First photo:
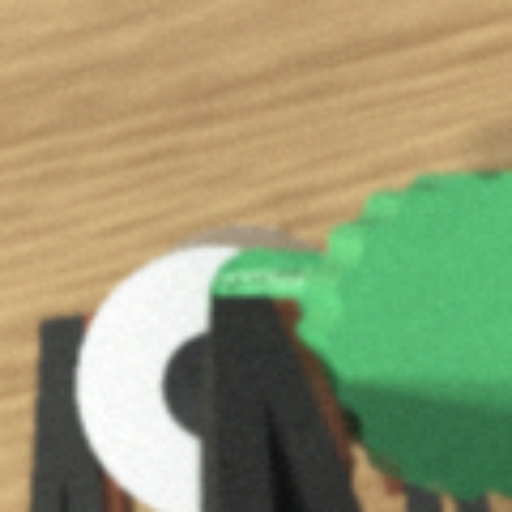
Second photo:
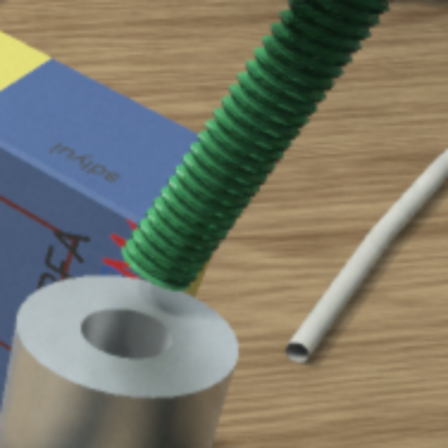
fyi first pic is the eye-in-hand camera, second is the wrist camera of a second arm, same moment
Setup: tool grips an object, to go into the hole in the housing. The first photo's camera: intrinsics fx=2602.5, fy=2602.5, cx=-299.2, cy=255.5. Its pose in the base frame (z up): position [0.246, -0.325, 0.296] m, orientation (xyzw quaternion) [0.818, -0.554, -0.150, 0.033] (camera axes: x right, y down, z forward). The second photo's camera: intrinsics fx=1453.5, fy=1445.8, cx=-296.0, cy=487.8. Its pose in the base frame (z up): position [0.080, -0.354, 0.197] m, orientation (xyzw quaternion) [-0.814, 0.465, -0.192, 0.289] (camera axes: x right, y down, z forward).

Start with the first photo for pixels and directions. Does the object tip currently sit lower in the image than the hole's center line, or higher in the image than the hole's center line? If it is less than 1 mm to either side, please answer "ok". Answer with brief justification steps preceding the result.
Tip at [256, 300], hole at [218, 386]
Gap along the axis ≈ 3.3 mm
Pushed straight in, it lands at [258, 296]
Its miss has a component of 91.4 px up in the image
Scale that way ≈ 13.08 px/mm
Offset = 91.4 / 13.08 = 7.0 mm
=> higher
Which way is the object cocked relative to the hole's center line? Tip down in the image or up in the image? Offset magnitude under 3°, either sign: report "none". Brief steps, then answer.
Tip at [256, 300]
30 mm back along its center line: [401, 322]
If it were straight, that would be at [227, 338]
The difference has a component of 17.4 px up in the image
At about 15.71 px/mm, that's 17.4 / 15.71 = 1.1 mm
Its back end leans asin(1.1 / 30) = 2° that way, so its tip points down in the image
=> none
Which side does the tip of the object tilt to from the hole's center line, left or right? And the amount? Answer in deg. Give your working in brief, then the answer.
Tip at [256, 300]
30 mm back along its center line: [401, 322]
If it were straight, that would be at [227, 338]
The difference has a component of 172.9 px right
At about 16.2 px/mm, that's 172.9 / 16.2 = 10.7 mm
Its back end leans asin(10.7 / 30) = 21° that way, so its tip points left
=> 21° left
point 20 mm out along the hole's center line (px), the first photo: [196, 419]
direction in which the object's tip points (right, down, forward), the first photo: [-0.09, -0.03, 1.00]
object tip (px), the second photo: [154, 269]
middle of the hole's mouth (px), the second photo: [126, 333]
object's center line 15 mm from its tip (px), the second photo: [242, 142]
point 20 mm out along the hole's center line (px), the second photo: [169, 148]
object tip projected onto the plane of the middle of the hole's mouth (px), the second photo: [148, 297]
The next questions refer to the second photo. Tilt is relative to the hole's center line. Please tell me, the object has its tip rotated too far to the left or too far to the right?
Too far to the left.
